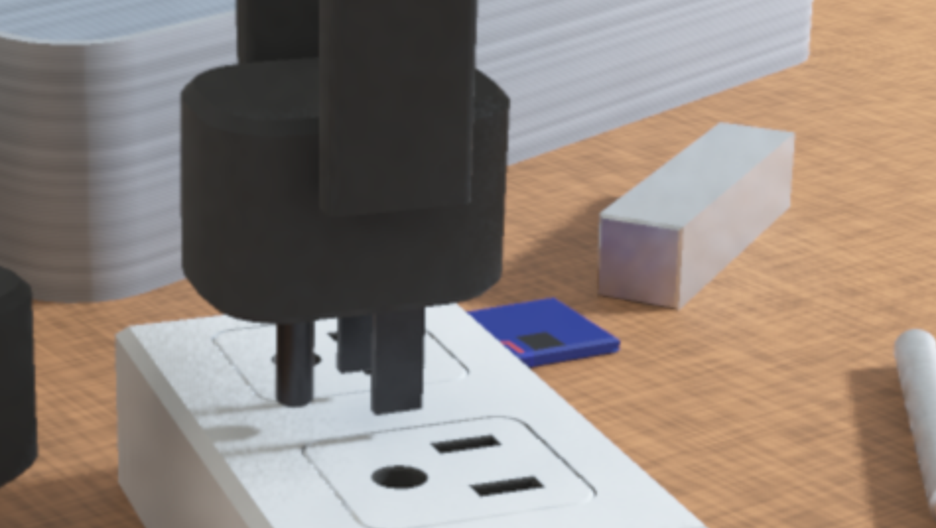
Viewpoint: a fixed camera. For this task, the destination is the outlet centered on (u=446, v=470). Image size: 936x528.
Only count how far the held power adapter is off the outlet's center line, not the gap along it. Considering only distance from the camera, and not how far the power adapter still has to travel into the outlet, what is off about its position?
It is too far from the camera
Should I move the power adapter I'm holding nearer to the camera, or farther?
I should move it nearer.
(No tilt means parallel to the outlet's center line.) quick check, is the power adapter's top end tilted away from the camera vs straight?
no
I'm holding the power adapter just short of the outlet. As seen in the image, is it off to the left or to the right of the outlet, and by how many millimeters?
To the left, 13.0 mm
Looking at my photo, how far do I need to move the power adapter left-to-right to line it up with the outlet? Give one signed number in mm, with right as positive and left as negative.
+13.0 mm
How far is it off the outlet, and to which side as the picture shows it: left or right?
13.0 mm to the left
